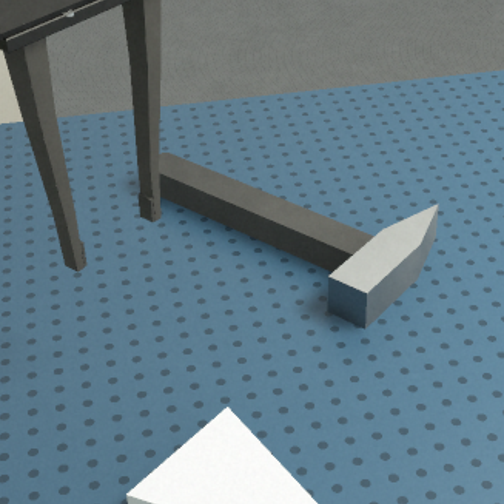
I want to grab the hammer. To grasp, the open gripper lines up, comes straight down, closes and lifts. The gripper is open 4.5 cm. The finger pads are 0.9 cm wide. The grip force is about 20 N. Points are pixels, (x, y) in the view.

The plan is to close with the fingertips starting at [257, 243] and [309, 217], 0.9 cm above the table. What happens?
It swings in the fingers, since they grip too far from its center of mass.
